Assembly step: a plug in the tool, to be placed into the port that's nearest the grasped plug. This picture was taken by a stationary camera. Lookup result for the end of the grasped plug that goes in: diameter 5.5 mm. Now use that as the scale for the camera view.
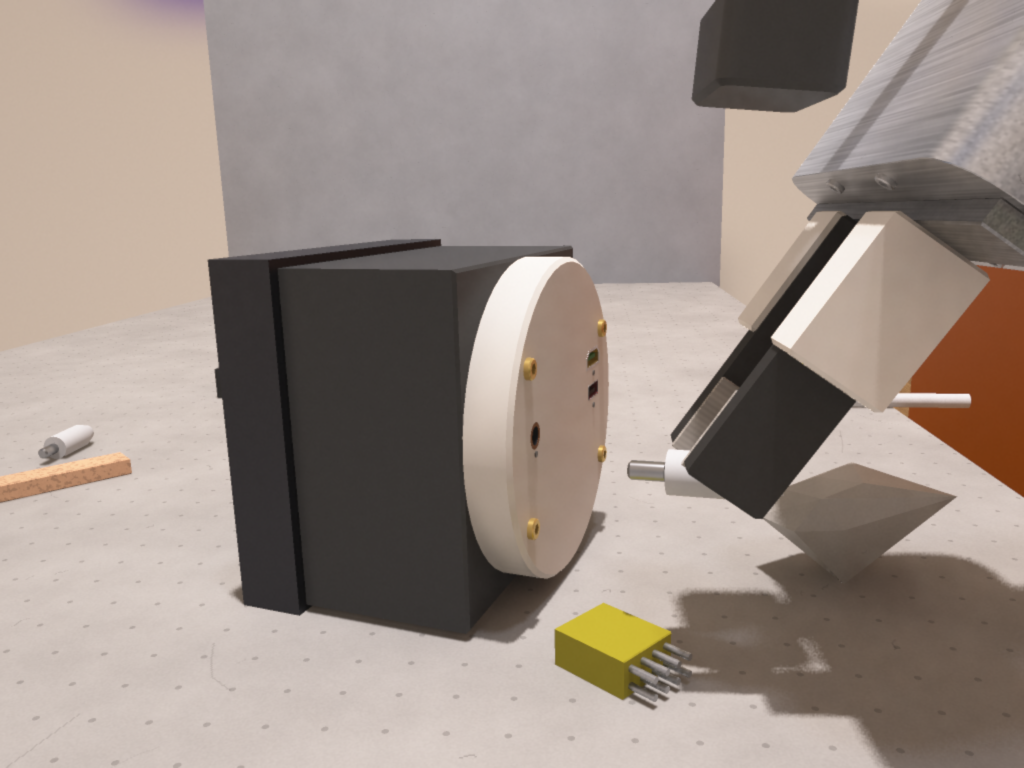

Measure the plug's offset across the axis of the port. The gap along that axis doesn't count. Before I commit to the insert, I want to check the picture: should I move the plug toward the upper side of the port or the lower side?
Move it toward the upper side in the picture.
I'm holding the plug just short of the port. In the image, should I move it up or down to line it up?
up
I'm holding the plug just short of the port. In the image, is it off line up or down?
down
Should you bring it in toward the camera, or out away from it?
Out away from it
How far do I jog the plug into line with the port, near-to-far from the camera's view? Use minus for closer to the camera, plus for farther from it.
+7.2 mm
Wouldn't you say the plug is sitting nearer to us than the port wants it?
Yes
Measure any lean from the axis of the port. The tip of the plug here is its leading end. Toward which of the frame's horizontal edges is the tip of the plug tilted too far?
Toward the bottom edge
